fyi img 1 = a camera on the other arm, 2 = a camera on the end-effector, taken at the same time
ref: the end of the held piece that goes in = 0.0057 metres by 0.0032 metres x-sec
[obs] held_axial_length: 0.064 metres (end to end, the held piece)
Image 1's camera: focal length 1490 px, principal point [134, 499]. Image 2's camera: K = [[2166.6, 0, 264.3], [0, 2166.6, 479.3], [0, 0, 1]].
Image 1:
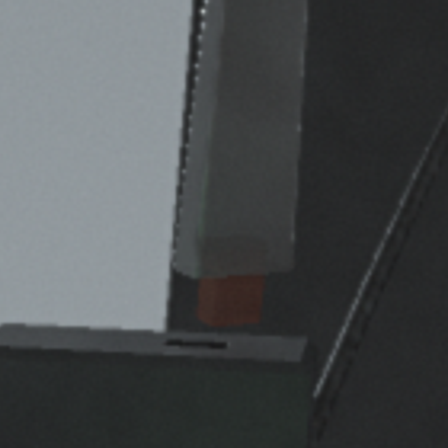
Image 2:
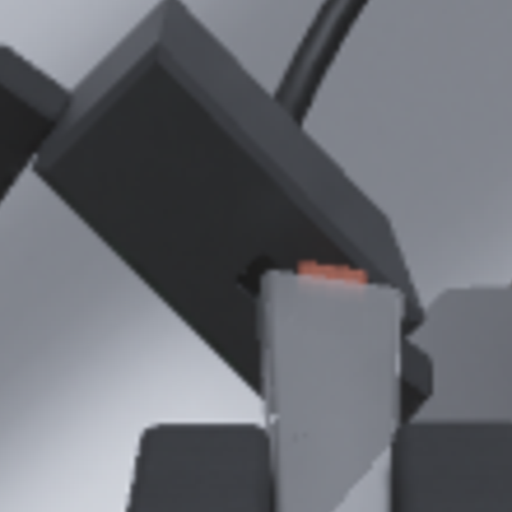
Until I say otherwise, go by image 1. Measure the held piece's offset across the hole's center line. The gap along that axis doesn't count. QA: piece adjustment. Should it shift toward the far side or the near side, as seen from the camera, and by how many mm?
Near side, 4 mm
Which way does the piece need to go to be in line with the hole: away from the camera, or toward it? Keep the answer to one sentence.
It needs to go toward the camera.
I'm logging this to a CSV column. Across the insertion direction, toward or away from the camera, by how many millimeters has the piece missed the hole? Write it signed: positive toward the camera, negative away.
-4
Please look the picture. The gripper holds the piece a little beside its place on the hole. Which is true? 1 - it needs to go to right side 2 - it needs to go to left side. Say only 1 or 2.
2
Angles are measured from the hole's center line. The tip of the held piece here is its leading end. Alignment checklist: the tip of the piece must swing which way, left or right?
right
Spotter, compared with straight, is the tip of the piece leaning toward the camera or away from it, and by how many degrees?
Away from the camera, 7°
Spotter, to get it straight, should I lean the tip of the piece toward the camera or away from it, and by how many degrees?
Toward the camera, 7°
